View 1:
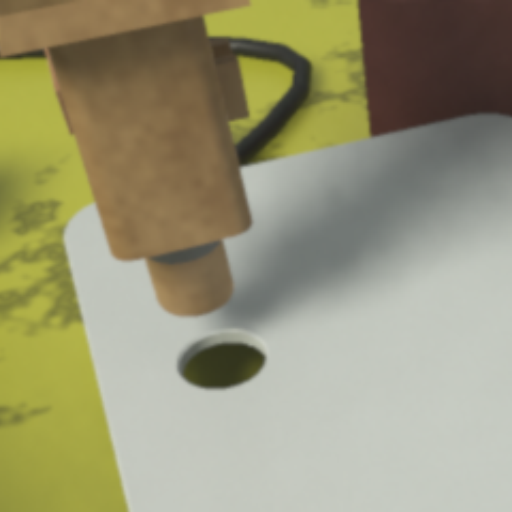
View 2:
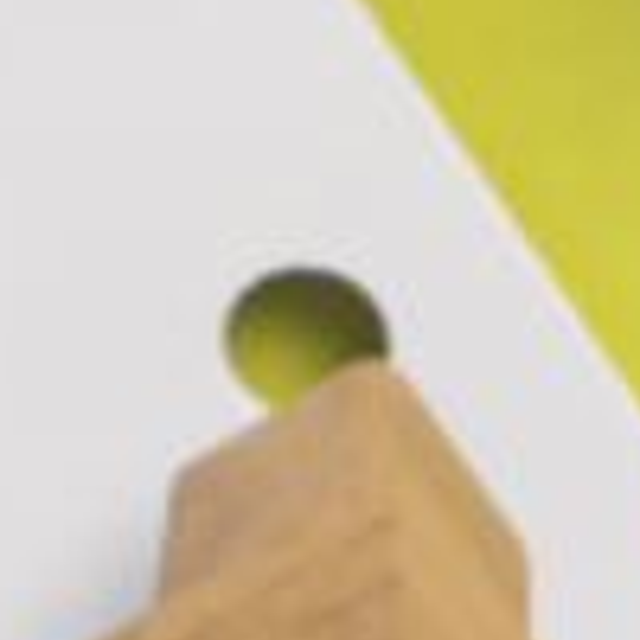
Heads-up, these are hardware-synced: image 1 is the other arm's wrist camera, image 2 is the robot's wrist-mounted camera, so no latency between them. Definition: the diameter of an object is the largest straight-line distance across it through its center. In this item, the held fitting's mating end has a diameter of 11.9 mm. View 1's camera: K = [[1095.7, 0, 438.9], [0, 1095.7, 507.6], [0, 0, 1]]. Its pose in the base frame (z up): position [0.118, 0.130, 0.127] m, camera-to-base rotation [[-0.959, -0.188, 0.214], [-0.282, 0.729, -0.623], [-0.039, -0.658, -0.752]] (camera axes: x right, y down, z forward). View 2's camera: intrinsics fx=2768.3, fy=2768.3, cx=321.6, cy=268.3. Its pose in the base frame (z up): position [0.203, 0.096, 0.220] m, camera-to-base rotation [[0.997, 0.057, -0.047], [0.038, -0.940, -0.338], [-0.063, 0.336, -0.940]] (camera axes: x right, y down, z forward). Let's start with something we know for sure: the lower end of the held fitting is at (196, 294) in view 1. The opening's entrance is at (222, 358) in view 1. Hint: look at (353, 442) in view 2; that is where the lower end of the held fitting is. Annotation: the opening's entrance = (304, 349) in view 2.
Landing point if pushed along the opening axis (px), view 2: (359, 401)

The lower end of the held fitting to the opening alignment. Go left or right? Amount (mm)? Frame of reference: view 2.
5.0 mm left

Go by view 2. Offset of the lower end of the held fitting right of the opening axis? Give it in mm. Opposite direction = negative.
5.0
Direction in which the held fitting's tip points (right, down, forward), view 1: [0.06, 0.68, 0.73]
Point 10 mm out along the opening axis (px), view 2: (295, 396)
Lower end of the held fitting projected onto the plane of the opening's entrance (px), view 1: (207, 336)

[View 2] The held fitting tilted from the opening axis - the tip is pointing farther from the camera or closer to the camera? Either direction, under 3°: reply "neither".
neither

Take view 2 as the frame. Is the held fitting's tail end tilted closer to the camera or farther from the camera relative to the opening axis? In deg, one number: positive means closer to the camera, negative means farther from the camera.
-1
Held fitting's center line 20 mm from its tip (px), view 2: (347, 561)

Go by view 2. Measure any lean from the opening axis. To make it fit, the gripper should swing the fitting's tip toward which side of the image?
Right

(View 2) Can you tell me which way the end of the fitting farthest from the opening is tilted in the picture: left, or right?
Right
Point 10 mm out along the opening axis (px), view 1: (210, 307)

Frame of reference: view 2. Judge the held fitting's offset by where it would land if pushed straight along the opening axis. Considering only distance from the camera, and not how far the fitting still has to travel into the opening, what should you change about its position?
Move it closer to the camera

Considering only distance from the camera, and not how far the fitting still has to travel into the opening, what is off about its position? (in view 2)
It is too far from the camera
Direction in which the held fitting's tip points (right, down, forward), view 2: [0.03, -0.36, 0.93]
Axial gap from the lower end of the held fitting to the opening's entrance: 8.4 mm
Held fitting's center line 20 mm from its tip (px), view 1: (164, 177)
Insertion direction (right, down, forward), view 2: [0.06, -0.34, 0.94]
